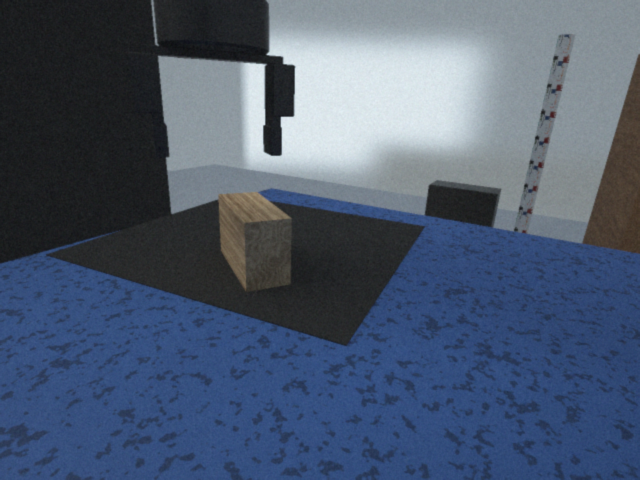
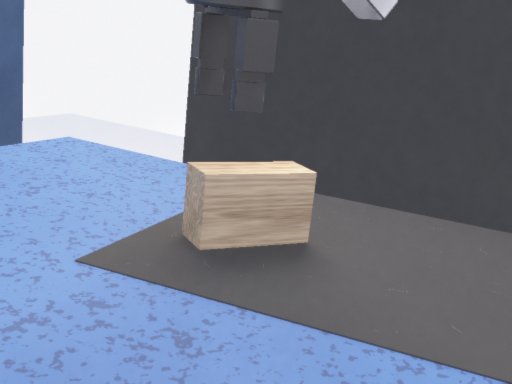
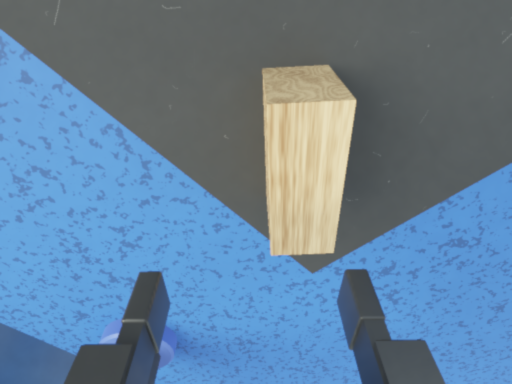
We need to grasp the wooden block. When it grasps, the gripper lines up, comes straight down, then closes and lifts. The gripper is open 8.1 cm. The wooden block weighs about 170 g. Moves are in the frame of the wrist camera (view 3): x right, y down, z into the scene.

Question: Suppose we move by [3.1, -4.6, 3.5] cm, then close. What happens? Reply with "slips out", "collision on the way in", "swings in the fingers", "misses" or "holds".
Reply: holds
